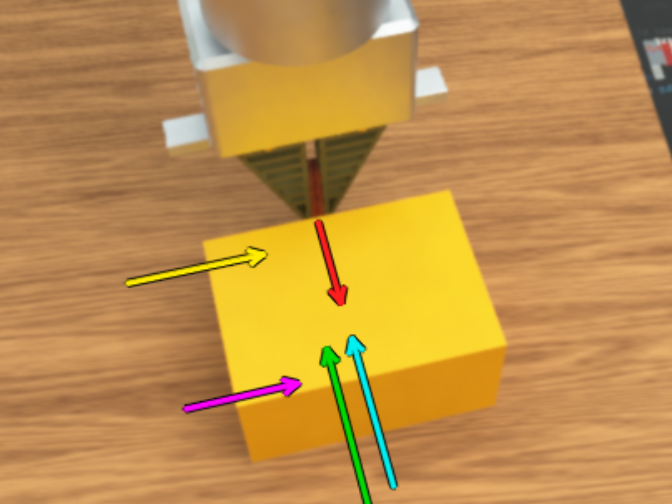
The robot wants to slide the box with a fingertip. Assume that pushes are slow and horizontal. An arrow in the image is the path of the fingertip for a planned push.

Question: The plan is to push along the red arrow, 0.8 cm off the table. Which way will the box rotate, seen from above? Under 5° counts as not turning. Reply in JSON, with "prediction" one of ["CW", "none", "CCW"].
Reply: {"prediction": "none"}
